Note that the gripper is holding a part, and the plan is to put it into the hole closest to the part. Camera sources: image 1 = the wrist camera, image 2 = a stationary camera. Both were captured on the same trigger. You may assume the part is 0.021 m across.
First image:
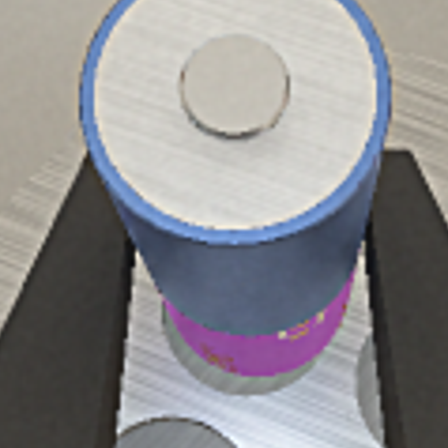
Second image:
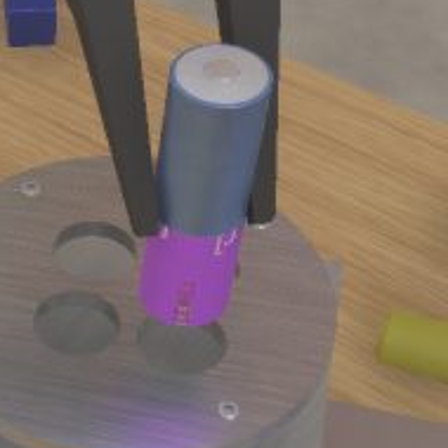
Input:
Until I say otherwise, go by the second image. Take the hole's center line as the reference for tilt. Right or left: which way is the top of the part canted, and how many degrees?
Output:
Right, 2 degrees

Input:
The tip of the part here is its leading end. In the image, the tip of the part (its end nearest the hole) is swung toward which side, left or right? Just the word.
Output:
left

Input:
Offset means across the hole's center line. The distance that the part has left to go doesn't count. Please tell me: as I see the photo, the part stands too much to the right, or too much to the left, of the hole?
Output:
Too much to the left
